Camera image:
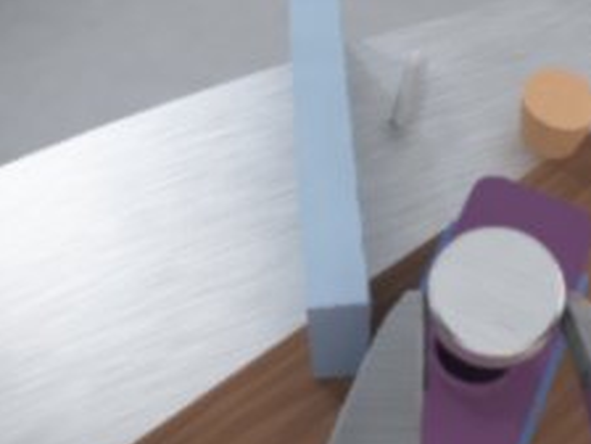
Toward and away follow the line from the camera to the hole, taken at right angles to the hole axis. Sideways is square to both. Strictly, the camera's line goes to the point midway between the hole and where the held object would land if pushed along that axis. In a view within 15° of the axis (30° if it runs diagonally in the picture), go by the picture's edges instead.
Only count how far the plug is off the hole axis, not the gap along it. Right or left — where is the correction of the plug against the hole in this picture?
Left
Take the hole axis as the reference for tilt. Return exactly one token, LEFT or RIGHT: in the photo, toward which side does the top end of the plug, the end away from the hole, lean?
LEFT
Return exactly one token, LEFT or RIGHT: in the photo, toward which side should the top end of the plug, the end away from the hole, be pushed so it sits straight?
RIGHT
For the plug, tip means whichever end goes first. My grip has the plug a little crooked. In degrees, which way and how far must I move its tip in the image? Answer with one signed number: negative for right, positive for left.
2°
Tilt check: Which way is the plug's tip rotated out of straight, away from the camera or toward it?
The tip is rotated 8° away from the camera.
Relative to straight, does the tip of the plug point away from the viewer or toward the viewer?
away
